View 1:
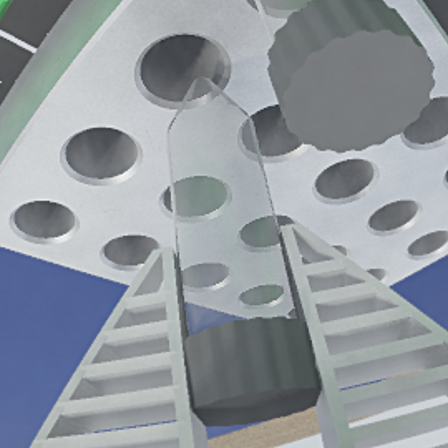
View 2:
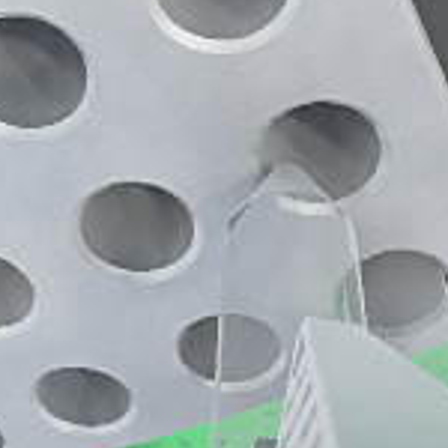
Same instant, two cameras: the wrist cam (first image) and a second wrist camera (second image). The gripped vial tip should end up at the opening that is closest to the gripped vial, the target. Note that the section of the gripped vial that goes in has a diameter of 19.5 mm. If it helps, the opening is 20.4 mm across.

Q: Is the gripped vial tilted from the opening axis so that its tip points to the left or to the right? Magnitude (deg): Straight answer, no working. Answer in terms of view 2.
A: 1.4° right

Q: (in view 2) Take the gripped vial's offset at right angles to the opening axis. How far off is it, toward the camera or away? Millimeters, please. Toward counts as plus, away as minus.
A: -2.2 mm

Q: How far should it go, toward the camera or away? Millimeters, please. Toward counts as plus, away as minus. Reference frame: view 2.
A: +2.2 mm

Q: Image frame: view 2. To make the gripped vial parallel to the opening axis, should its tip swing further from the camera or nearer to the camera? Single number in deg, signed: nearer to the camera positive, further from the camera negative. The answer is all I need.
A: 1.4
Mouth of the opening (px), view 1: x=183, y=73
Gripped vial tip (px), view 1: x=202, y=84
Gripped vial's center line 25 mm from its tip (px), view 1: x=214, y=159
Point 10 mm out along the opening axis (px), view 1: x=186, y=99
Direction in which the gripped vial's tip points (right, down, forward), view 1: [-0.16, -0.87, 0.47]
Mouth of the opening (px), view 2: x=320, y=159
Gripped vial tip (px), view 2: x=287, y=174
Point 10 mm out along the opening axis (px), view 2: x=325, y=197
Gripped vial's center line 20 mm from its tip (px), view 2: x=290, y=254
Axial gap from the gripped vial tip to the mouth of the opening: 0.2 mm
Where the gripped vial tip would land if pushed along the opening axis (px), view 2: x=287, y=174
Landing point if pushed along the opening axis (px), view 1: x=202, y=84

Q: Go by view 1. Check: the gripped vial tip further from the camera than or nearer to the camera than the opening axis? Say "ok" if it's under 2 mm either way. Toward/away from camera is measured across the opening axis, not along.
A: Further
